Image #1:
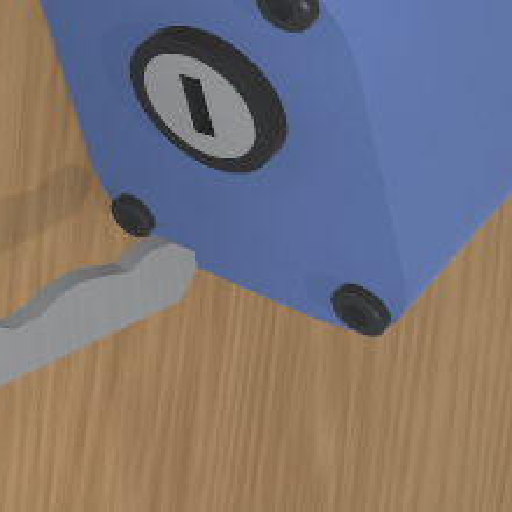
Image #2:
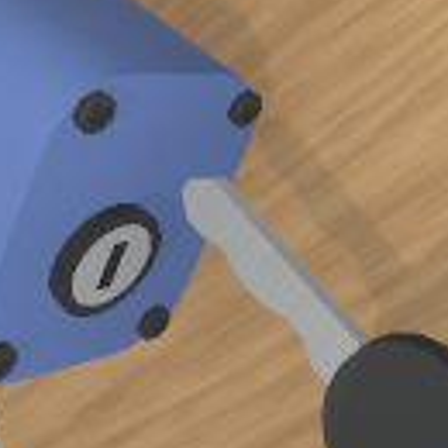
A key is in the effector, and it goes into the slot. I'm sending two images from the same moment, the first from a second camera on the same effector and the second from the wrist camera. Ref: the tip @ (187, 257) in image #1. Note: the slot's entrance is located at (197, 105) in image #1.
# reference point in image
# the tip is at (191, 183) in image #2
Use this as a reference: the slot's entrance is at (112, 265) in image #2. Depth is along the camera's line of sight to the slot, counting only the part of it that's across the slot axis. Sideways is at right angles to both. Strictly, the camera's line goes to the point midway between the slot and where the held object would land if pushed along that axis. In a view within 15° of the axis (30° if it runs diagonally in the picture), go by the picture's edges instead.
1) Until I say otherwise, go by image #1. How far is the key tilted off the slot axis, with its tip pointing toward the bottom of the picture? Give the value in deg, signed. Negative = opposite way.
14

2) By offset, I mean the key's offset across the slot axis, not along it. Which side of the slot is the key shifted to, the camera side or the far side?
The far side, 14.1 mm.

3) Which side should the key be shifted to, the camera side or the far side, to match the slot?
The camera side, 14.1 mm.

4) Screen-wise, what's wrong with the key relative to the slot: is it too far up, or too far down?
It's too far down on the screen.

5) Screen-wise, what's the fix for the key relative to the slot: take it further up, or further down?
Take it further up on the screen.

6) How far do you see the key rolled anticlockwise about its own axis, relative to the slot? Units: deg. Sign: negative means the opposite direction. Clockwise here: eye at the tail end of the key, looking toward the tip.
2
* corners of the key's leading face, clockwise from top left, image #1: (177, 243), (194, 252), (197, 270), (179, 261)
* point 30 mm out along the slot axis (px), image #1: (17, 264)
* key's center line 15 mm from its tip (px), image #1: (85, 303)
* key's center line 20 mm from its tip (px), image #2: (286, 290)
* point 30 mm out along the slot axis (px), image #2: (251, 401)
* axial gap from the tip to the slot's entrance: 0.0064 m
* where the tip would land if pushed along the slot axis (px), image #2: (163, 159)
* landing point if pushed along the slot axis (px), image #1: (220, 225)

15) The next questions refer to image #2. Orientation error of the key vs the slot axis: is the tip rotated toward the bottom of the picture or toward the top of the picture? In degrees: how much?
7 deg up

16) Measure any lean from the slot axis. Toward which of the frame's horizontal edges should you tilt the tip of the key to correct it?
Toward the bottom edge
